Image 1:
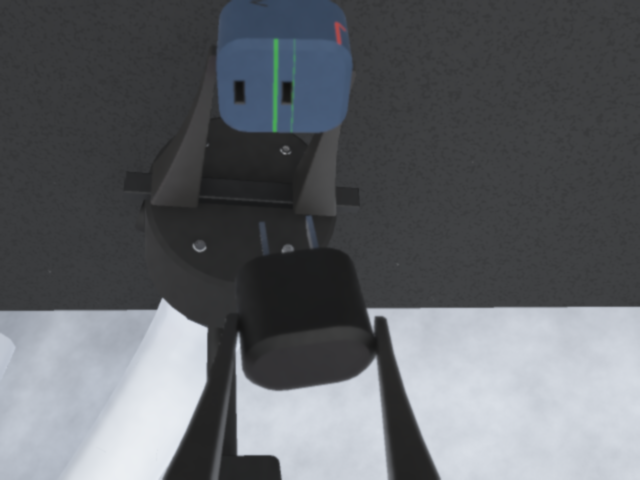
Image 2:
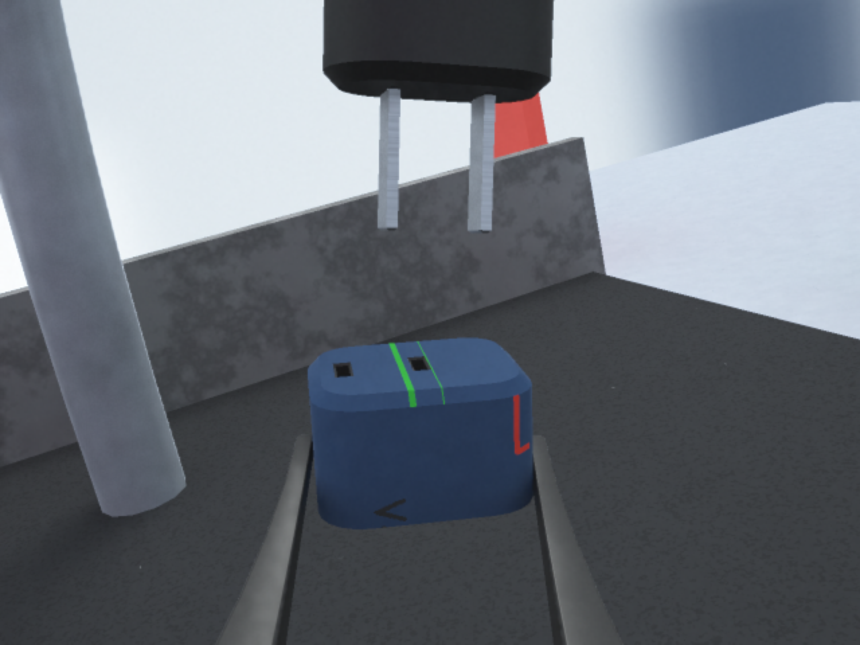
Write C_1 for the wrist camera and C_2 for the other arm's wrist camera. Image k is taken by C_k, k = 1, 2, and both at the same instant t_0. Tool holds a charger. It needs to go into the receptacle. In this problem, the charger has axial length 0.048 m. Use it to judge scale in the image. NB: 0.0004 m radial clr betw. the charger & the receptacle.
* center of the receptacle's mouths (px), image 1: [263, 92]
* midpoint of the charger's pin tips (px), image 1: [285, 226]
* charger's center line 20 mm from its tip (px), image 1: [295, 277]
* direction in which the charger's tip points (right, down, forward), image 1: [-0.15, -0.65, 0.74]
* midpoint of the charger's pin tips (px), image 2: [433, 231]
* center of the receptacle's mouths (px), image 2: [381, 366]
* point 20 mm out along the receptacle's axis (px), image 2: [374, 247]
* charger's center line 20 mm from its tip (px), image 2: [437, 79]
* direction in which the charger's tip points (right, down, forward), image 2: [-0.02, 1.00, 0.09]
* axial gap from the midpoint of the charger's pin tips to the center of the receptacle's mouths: 26.0 mm
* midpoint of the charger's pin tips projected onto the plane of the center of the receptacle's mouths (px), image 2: [440, 414]
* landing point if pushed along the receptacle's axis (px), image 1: [283, 161]
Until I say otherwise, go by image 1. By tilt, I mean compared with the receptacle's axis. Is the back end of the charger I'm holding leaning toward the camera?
Yes.
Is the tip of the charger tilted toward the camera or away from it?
away
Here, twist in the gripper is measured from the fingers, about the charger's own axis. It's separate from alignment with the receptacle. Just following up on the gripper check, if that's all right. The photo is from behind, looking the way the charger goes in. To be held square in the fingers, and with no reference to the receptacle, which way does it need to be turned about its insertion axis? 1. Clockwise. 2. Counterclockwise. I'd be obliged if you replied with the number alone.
1
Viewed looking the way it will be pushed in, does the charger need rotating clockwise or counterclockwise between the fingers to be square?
clockwise
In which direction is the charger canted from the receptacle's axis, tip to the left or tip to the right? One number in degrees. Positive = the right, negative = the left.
-5.3
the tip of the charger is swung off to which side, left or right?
left
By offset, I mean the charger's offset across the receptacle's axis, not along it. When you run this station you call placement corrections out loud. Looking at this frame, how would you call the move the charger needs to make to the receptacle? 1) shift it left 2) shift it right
1
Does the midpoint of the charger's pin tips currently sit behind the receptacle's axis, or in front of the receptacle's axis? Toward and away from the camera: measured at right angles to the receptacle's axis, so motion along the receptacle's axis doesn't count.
behind
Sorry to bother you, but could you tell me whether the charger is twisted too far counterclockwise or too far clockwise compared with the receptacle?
Counterclockwise
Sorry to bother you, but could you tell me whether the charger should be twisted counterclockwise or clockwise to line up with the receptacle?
Clockwise
